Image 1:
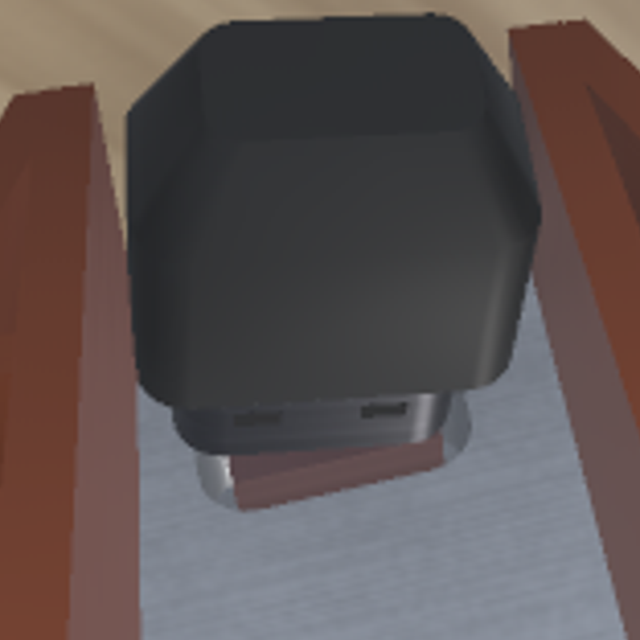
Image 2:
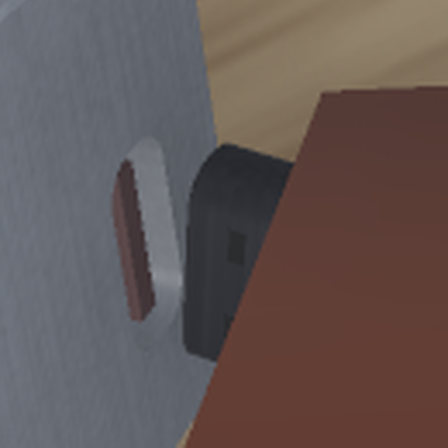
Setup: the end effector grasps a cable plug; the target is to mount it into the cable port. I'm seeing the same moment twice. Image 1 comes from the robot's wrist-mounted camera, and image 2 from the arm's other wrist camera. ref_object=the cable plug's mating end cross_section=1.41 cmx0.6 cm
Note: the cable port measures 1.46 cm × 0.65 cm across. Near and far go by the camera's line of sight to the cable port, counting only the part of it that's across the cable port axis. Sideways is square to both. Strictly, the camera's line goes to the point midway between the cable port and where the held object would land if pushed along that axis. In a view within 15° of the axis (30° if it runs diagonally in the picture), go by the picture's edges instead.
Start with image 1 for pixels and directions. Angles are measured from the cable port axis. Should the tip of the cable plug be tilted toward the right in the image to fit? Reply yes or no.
yes
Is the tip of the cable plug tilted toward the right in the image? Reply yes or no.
no
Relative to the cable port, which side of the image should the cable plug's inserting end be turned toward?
Right
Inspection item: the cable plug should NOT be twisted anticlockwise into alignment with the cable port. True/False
False
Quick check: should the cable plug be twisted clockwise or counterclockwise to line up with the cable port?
counterclockwise
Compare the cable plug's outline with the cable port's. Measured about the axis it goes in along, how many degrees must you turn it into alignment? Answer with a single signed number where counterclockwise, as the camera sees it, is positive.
+5 degrees
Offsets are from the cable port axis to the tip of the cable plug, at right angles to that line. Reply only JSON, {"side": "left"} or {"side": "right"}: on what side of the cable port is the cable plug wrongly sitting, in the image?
{"side": "left"}
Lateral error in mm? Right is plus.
-0.8 mm
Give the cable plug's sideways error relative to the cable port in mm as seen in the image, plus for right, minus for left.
-0.8 mm
